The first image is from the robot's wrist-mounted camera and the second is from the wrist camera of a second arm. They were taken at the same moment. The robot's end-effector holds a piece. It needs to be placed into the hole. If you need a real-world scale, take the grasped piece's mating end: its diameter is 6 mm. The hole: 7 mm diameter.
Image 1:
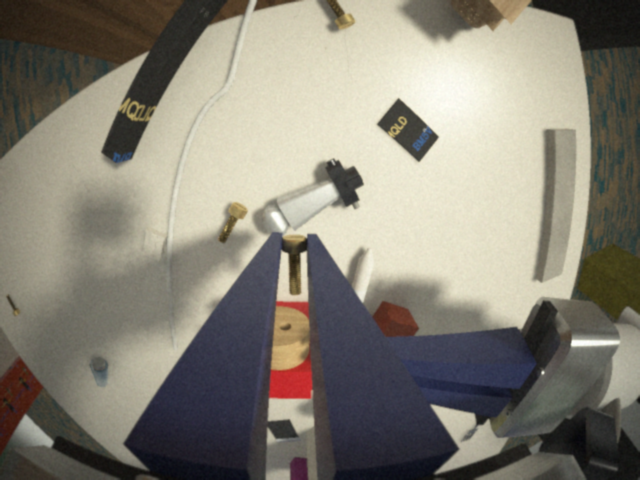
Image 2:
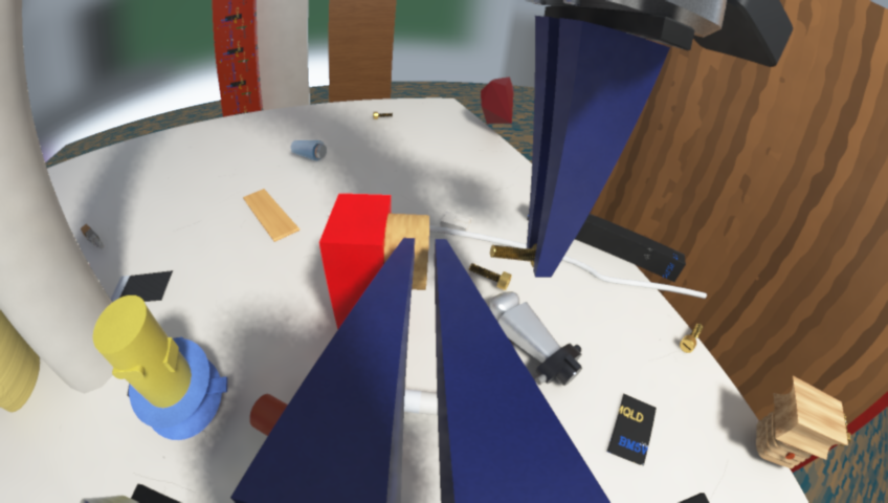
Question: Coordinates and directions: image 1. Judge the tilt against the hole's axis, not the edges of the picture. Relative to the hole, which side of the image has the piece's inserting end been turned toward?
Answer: Right

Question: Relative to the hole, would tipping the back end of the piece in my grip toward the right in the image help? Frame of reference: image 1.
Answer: Yes

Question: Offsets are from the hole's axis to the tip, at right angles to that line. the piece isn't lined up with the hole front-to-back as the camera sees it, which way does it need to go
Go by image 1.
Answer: back, away from the camera

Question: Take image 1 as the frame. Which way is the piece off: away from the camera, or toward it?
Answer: toward

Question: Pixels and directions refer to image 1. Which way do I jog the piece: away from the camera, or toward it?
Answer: away

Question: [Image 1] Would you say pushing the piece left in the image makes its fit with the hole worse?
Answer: No

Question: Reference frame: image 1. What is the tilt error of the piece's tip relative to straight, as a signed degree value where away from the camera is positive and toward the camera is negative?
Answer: -7°

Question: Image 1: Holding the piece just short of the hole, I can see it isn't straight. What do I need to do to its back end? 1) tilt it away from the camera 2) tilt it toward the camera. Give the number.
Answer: 2
